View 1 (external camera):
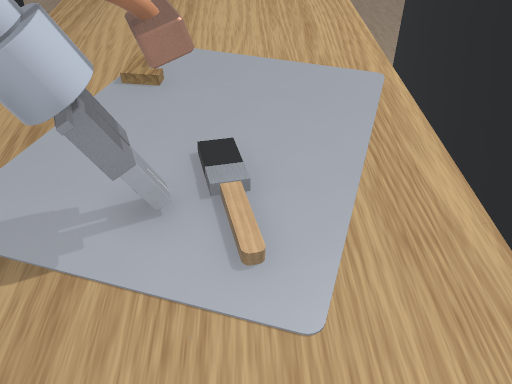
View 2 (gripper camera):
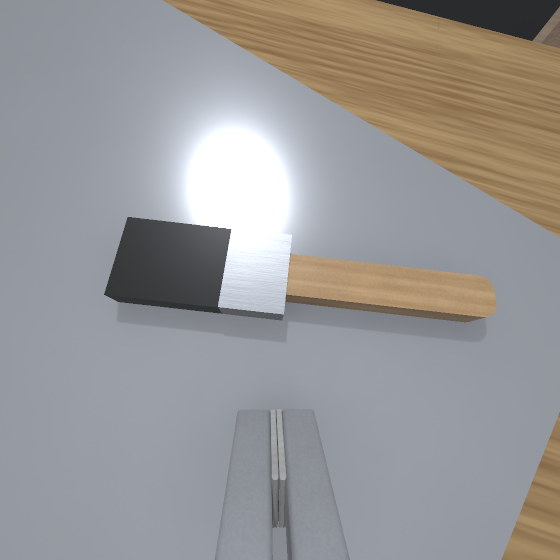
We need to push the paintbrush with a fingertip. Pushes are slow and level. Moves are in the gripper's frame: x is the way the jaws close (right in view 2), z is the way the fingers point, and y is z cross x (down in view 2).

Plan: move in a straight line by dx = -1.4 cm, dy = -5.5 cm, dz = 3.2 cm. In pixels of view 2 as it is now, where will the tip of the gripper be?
(243, 264)

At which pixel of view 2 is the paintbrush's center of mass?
(282, 277)

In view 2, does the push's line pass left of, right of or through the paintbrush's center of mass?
Left of it

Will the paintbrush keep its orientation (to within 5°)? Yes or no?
No

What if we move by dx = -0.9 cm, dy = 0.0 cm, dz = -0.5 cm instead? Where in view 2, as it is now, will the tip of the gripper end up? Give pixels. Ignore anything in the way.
(249, 438)
